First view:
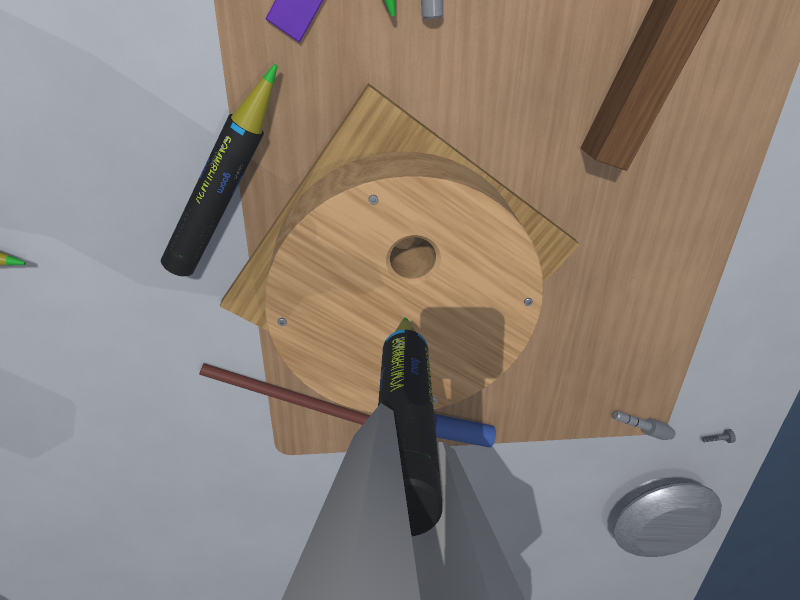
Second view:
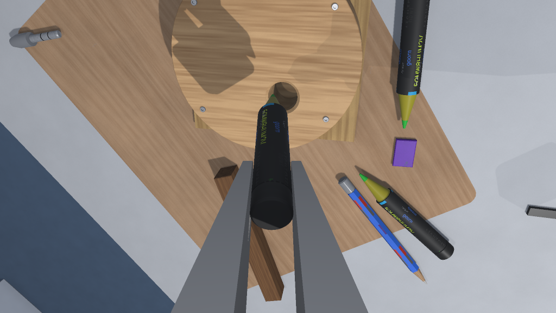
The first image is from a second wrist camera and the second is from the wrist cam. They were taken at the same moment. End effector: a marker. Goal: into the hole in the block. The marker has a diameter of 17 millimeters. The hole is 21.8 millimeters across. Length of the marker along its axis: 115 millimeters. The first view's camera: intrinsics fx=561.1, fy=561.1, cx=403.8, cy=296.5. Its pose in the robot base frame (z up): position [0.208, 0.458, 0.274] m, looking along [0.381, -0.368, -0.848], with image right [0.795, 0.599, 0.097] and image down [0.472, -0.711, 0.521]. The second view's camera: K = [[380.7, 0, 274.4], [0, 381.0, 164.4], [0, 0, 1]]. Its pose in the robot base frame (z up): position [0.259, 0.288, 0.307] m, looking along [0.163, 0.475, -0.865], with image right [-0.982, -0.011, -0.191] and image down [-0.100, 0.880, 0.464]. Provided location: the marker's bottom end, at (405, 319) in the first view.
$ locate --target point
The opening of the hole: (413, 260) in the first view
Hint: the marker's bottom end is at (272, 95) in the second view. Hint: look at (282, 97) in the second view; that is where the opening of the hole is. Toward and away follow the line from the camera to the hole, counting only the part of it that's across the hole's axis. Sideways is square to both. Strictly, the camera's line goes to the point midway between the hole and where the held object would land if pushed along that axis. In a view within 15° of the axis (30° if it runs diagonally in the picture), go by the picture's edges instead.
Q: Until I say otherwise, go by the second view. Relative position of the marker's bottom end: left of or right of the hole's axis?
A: left
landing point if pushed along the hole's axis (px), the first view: (398, 279)
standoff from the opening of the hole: 33.8 mm
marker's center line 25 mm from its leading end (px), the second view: (272, 112)
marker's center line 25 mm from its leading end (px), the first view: (405, 344)
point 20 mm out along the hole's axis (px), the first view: (418, 281)
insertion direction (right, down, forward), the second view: [0.19, -0.46, 0.86]
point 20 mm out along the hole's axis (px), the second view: (277, 106)
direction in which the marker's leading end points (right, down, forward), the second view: [0.00, -0.56, 0.83]
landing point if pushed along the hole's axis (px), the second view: (282, 80)
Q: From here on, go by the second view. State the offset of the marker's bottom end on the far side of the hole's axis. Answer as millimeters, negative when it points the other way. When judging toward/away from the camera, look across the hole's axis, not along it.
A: -10.7
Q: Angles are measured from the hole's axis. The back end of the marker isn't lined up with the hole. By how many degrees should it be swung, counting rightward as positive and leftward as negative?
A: -12°
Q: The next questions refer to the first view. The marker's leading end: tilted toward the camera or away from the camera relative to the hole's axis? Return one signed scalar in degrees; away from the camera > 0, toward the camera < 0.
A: 12
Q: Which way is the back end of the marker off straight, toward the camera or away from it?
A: Toward the camera, by 12°.
